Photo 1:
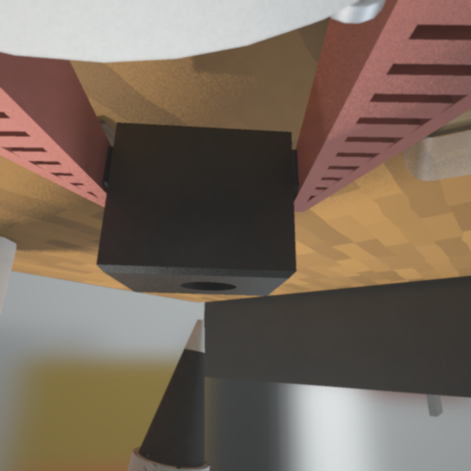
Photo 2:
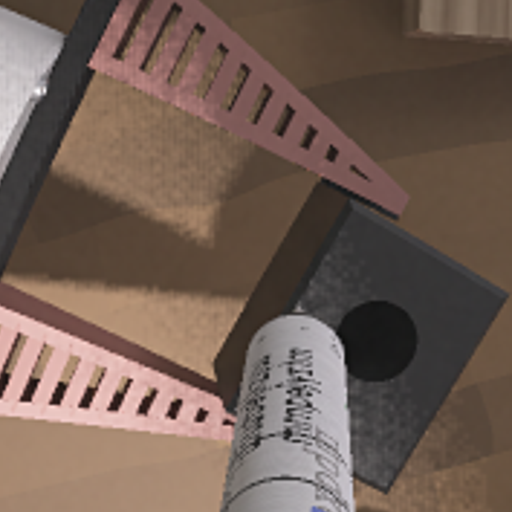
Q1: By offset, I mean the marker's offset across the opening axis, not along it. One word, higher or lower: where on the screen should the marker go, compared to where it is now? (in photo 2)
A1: lower
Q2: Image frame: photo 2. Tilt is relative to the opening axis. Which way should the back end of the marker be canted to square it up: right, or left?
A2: It should be canted right.
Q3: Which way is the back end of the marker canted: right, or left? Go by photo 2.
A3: It's canted left.
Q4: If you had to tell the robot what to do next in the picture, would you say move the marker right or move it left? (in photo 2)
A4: I'd say move it right.
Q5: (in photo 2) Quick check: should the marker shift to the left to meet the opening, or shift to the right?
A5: It should shift to the right.
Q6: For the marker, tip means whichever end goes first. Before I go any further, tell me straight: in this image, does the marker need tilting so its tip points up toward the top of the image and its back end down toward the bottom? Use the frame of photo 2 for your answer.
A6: No
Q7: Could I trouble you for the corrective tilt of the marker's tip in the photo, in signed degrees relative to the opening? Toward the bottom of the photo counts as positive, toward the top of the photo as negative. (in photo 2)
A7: +6°
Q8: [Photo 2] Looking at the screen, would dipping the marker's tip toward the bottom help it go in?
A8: Yes
